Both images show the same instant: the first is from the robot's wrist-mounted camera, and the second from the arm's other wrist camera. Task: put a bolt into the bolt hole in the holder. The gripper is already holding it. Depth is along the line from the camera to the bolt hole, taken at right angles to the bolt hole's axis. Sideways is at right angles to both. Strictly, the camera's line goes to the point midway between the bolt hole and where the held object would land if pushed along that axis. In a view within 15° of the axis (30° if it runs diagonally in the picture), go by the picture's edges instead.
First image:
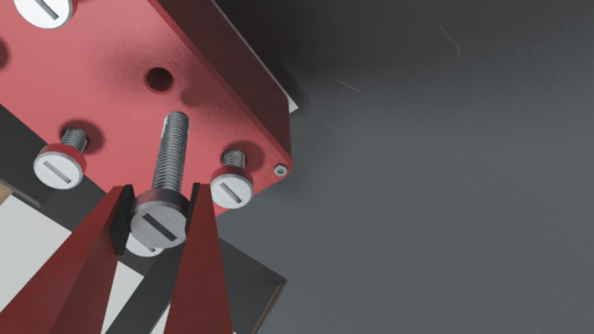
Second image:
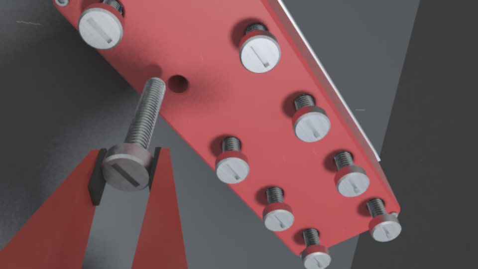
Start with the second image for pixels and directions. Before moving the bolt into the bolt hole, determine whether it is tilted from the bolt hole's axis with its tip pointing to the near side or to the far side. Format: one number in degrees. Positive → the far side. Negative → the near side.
-2
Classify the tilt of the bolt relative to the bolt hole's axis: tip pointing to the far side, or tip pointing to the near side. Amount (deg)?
Near side, 2 degrees
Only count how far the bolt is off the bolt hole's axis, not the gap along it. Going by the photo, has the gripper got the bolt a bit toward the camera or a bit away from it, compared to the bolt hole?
A bit toward the camera, 6 mm.
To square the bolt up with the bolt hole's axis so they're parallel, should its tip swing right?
No
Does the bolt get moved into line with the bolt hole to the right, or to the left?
right
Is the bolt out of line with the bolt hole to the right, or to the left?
left
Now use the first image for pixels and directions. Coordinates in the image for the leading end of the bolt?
(177, 120)
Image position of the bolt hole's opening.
(159, 80)
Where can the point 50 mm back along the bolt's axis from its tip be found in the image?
(160, 224)
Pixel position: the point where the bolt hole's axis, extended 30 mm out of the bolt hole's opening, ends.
(141, 129)
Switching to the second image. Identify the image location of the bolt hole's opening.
(177, 85)
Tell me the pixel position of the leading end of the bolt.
(156, 85)
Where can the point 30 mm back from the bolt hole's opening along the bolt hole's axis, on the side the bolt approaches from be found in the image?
(171, 125)
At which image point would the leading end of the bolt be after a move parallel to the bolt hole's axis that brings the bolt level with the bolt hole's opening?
(159, 69)
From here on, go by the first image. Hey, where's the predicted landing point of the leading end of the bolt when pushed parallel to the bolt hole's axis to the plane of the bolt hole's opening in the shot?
(183, 100)
